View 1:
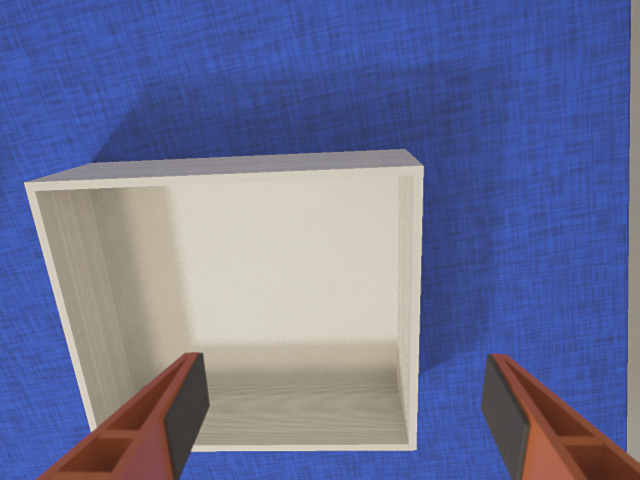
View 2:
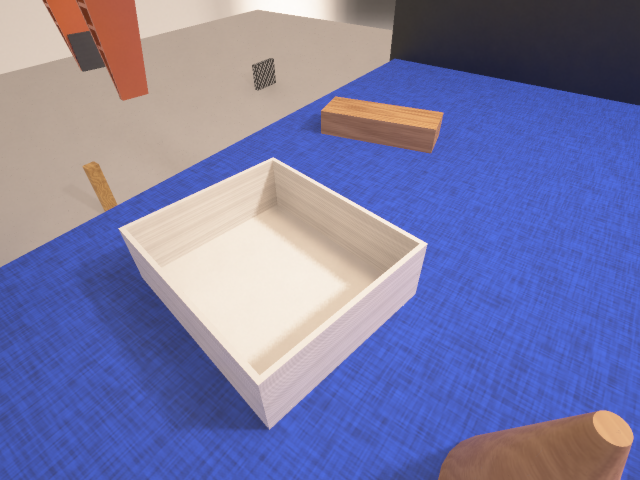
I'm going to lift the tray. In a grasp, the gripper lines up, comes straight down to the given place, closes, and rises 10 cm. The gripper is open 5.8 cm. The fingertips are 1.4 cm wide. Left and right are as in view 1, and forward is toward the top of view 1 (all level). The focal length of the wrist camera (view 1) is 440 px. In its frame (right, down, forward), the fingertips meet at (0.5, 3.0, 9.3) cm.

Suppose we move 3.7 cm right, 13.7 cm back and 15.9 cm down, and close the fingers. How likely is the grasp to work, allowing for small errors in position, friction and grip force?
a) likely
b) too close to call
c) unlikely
c

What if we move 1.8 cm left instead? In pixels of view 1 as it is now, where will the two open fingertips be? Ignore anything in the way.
(126, 377) and (397, 379)

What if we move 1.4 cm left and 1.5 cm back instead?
(152, 432) and (412, 435)

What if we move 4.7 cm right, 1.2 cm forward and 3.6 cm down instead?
(406, 266) and (622, 265)

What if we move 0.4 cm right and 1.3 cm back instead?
(231, 429) and (496, 433)

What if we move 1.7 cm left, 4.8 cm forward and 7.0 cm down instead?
(205, 122) and (382, 118)

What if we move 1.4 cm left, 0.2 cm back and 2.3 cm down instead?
(180, 330) and (399, 331)

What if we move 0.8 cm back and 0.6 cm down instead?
(216, 392) and (471, 394)

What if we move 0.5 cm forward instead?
(205, 358) and (486, 359)
